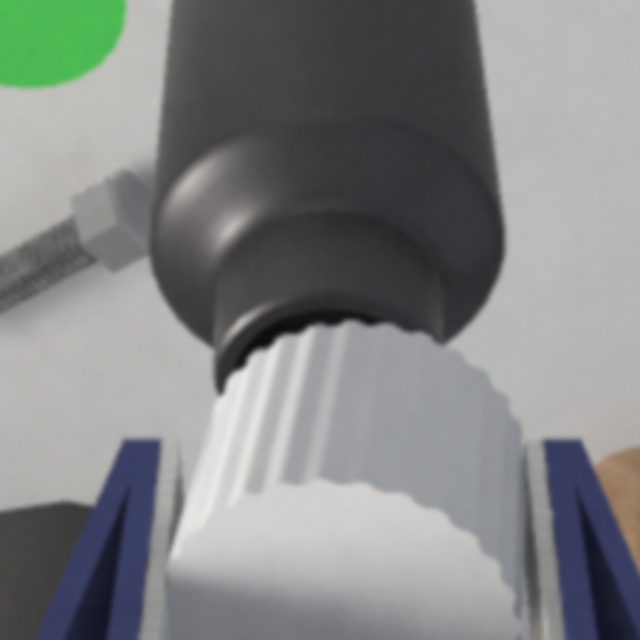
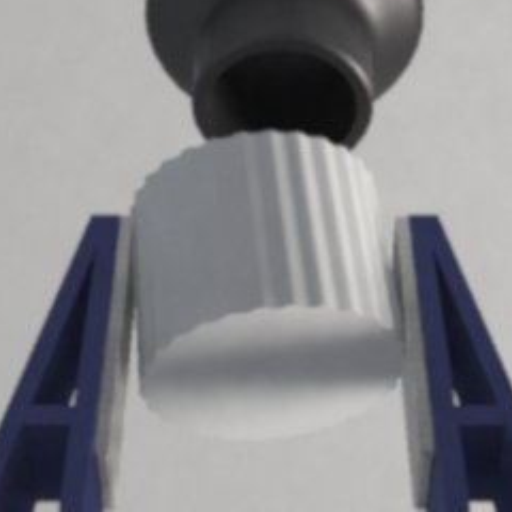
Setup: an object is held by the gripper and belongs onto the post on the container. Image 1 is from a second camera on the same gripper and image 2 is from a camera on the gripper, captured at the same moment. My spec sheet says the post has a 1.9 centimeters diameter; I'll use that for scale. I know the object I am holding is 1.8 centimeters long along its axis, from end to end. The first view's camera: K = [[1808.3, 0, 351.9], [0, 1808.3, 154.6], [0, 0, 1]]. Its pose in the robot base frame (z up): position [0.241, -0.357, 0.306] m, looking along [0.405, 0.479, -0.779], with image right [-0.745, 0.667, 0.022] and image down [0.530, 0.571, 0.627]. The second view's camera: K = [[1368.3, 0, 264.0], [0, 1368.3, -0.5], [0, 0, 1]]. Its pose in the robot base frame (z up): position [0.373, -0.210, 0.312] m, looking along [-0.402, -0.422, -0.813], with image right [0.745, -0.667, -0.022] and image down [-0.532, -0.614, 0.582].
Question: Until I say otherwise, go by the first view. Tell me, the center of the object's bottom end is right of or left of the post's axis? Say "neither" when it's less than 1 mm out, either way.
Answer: right

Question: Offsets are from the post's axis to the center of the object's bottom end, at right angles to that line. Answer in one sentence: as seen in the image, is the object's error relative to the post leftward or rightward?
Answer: Its error is rightward.

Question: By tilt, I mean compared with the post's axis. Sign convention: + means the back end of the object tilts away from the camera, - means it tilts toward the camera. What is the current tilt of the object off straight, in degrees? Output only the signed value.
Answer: -11

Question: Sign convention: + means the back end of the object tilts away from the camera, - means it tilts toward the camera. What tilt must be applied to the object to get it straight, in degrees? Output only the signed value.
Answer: +11

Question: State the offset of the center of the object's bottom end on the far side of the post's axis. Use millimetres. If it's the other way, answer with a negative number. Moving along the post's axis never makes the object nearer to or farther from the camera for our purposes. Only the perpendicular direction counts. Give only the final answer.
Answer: -3.0

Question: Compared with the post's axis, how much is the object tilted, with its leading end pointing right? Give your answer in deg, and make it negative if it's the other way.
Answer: 7

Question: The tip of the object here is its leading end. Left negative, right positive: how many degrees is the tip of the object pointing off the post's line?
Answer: 7°

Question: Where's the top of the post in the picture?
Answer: x=329, y=378

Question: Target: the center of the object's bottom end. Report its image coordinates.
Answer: x=366, y=456

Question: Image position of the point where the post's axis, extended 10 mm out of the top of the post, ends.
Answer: x=331, y=472

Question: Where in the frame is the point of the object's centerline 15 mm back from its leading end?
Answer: x=344, y=591

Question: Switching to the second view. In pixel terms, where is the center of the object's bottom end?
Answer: x=253, y=207

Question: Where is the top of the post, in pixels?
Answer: x=282, y=109

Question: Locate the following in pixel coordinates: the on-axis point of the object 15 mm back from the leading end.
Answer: x=270, y=343

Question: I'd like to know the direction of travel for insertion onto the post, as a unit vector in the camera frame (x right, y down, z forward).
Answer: [0.02, -0.58, 0.81]

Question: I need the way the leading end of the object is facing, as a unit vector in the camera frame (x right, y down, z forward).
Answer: [-0.11, -0.72, 0.68]

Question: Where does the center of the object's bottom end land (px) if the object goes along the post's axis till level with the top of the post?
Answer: x=256, y=131

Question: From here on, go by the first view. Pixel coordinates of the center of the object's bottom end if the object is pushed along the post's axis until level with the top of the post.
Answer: x=362, y=350
